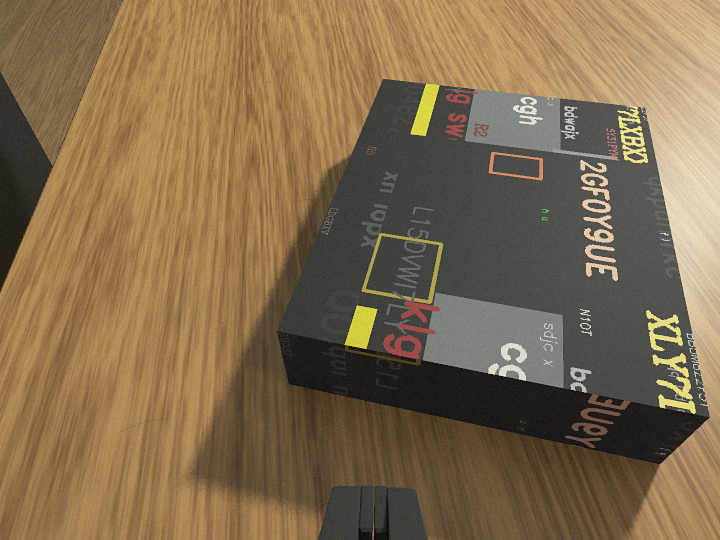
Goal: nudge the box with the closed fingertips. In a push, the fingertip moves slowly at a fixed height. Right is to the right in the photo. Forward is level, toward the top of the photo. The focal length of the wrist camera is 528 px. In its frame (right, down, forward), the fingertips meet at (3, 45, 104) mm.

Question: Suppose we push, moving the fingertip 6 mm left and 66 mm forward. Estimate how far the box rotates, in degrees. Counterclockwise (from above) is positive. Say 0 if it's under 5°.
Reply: -20
